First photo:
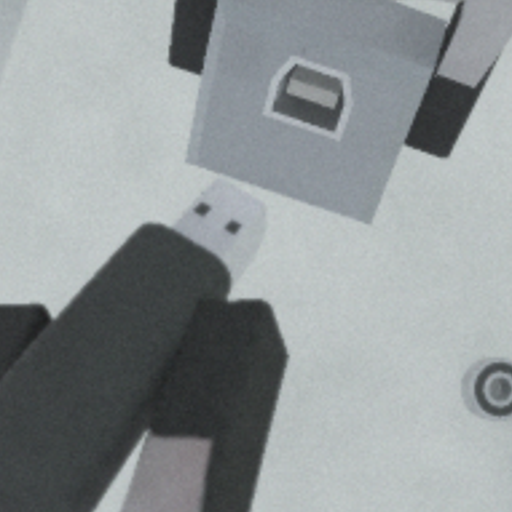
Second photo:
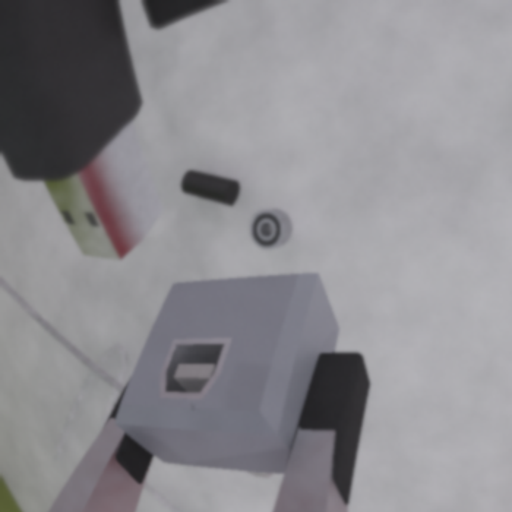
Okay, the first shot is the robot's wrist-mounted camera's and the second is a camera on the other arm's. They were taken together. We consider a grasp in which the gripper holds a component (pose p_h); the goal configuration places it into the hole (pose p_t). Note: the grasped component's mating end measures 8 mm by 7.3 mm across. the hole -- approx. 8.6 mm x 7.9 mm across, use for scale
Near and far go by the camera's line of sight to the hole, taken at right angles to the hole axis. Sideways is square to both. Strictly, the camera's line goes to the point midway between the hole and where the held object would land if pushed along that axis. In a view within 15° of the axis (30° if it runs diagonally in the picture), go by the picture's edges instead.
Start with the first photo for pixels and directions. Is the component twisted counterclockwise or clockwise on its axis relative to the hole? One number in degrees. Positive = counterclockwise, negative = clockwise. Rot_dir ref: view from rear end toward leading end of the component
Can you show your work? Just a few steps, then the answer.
Across its leading end, its midline runs from (201, 195) to (266, 232)
Matched to the hole, that would run from (201, 198) to (267, 230)
So it's rolled about 6° clockwise
Answer: -6
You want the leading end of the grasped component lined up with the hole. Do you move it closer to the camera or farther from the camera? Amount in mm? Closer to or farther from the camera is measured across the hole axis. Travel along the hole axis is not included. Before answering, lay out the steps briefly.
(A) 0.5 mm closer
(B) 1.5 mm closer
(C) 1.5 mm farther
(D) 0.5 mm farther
The first photo: leading end at (233, 213), hole at (310, 96)
The second photo: leading end at (119, 233), hole at (191, 367)
Let g be the gap along the axis, d the offset away from the first photo's camera, and s the offset to the right in the first photo
s ≈ -2.2 mm
In the first photo it looks 14.3 mm out along the axis: 0.57 g + 0.82 d + 0.01 s = 14.3
In the second photo it looks -2.4 mm across the axis (down is positive): -0.87 d + 0.5 s = -2.4
Solving: g = 23.0 mm, d = 1.5 mm
Answer: B
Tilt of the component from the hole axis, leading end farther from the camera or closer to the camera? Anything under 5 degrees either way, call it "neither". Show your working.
If it were straight, the component would be seen about 44° from end-on
It's seen about 43° from end-on
Its rear end leans 44 - 43 = 1° closer to the camera, so its leading end points farther from the camera
Answer: neither
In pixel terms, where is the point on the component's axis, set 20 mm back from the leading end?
(135, 333)
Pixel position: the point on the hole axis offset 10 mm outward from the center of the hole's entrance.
(289, 142)
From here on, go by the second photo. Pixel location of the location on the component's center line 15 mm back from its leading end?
(67, 112)
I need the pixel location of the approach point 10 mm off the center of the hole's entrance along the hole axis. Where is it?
(155, 321)
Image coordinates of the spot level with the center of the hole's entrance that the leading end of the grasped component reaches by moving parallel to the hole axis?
(207, 360)
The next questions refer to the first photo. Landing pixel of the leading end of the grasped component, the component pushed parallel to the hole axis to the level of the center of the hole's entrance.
(290, 98)
